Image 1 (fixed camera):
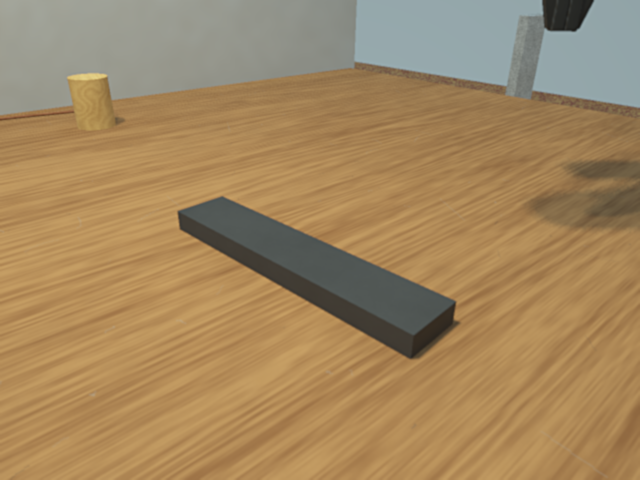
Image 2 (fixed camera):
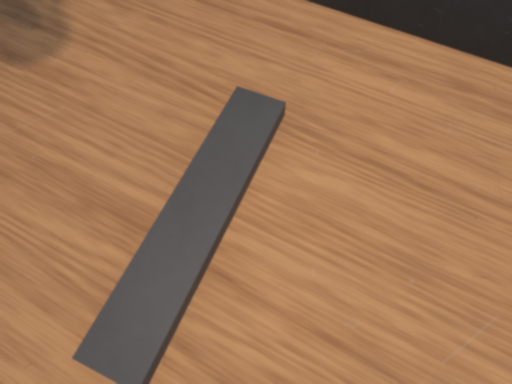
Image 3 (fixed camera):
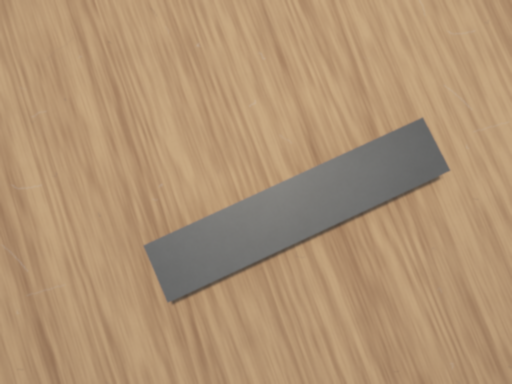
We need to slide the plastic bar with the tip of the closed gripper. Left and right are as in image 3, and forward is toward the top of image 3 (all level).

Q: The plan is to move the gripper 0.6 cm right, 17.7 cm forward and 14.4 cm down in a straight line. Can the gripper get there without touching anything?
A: No
